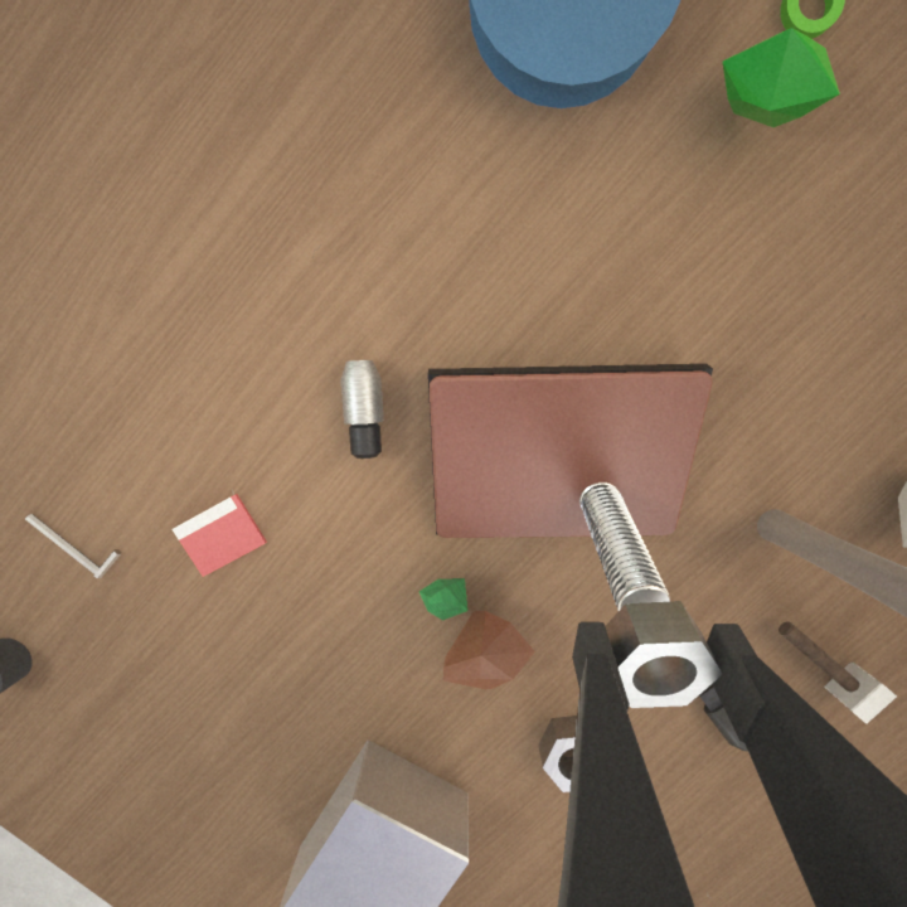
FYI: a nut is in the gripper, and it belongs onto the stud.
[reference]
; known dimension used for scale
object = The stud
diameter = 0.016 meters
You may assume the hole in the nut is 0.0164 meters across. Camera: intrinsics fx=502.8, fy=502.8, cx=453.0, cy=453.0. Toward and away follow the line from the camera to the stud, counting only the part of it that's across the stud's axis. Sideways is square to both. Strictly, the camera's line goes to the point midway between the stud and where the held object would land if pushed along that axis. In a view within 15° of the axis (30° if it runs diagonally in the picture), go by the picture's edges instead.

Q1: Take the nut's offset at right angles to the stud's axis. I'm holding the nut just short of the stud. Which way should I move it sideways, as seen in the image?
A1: Right.
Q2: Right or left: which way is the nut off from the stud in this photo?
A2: It's off to the left.
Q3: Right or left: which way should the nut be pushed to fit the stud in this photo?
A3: It should be pushed to the right.
